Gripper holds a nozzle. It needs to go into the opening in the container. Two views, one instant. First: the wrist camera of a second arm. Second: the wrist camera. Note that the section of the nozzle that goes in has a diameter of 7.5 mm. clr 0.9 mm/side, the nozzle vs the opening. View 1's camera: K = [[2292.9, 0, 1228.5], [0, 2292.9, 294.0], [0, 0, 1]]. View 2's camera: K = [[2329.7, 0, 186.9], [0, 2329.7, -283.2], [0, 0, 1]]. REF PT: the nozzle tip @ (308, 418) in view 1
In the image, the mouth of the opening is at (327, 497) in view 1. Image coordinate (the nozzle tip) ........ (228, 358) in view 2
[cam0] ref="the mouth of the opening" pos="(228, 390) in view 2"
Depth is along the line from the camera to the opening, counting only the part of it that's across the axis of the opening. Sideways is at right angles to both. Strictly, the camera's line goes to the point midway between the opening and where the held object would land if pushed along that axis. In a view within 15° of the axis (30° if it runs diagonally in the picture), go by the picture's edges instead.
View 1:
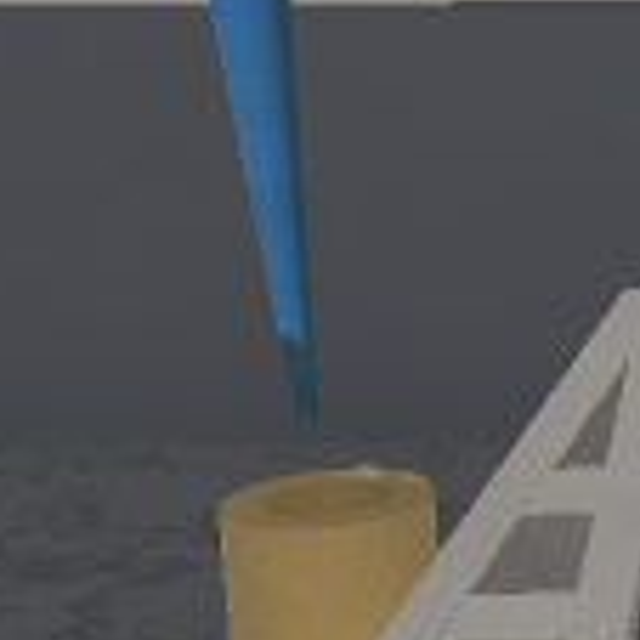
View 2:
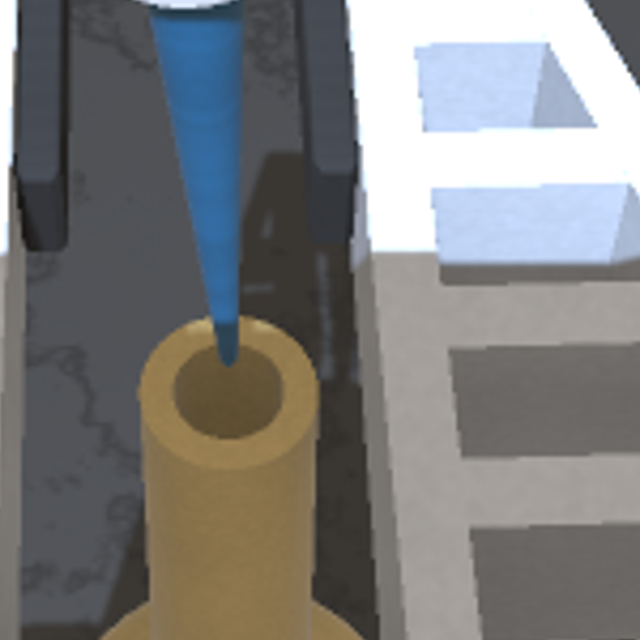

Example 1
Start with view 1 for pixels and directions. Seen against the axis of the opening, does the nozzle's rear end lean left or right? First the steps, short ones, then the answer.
Tip at (308, 418)
20 mm back along its center line: (271, 147)
If it were straight, that would be at (284, 147)
The difference has a component of 12.8 px left
At about 15.2 px/mm, that's 12.8 / 15.2 = 0.8 mm
Its rear end leans asin(0.8 / 20) = 2° that way, so its tip points right
=> left
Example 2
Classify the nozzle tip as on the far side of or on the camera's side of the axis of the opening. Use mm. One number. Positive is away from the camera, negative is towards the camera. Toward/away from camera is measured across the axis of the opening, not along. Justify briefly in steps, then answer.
View 1: tip at (308, 418), opening at (327, 497)
View 2: tip at (228, 358), opening at (228, 390)
Let g be the gap along the axis, d the offset away from view 1's camera, and s the offset to the right in view 1
s ≈ -0.8 mm
In view 1 it looks 5.9 mm out along the axis: 0.96 g + 0.28 d = 5.9
In view 2 it looks 0.0 mm across the axis (right is positive): -0.62 d + 0.78 s = 0.0
Solving: g = 6.4 mm, d = -1.0 mm
=> -1.0
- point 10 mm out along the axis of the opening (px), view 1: (315, 367)
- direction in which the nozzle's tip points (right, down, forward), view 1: [0.05, 0.98, 0.21]
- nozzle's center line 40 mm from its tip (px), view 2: (198, 23)
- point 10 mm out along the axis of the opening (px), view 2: (227, 317)
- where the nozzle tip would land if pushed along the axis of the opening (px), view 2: (229, 404)
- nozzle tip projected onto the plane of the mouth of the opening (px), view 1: (316, 503)
